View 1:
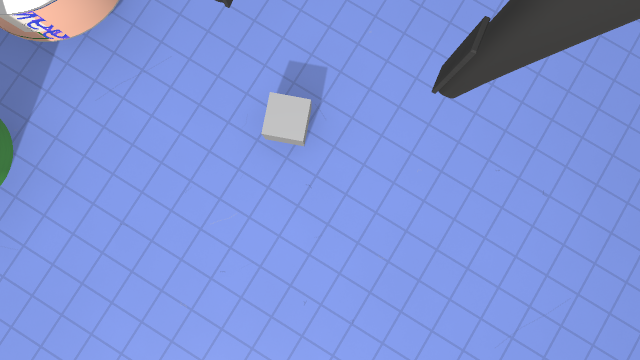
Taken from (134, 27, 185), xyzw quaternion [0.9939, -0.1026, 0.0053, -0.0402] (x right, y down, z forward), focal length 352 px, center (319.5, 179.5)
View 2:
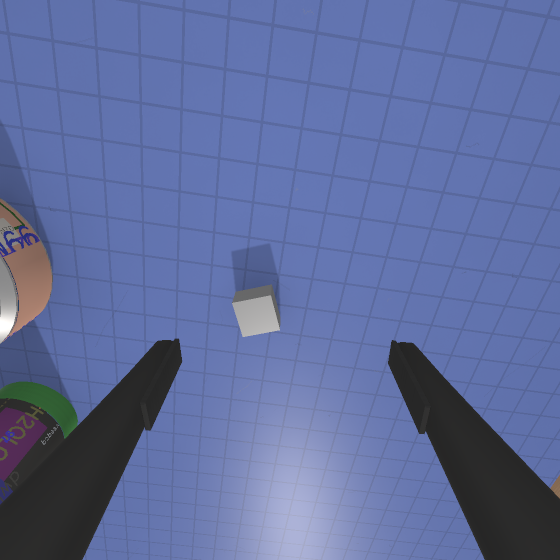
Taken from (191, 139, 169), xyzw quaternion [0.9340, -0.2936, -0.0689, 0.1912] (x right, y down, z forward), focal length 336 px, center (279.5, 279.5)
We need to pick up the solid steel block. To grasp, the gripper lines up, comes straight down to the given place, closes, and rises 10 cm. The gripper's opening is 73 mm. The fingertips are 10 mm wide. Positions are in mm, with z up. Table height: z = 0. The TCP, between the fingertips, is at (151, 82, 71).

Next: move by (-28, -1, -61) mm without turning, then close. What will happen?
It's held firmly, and lifts cleanly.

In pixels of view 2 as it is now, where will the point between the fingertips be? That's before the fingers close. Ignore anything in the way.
(243, 310)

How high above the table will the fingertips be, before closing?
10 mm

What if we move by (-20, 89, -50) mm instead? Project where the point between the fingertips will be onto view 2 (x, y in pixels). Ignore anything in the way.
(124, 156)

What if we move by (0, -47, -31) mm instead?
(340, 379)
